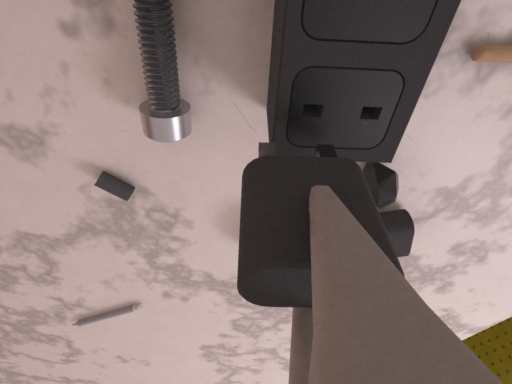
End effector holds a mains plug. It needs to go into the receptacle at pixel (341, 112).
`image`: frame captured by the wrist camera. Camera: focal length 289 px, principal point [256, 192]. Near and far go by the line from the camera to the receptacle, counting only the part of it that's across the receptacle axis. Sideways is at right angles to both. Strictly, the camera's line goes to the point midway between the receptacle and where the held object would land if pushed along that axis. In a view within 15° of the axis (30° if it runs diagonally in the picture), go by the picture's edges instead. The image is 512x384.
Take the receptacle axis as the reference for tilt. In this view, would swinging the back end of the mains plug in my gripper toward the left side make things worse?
Yes

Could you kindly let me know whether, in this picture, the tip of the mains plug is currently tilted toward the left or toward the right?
The tip is tilted toward the right.

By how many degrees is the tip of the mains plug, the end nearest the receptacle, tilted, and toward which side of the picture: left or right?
2° to the right

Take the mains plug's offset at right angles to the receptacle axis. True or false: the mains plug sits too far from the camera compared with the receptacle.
True

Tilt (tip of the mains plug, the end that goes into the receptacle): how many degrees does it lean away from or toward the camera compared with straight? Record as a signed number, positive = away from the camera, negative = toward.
-3°

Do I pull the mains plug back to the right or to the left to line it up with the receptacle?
right

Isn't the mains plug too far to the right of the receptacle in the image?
No

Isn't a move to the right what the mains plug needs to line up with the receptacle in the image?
Yes
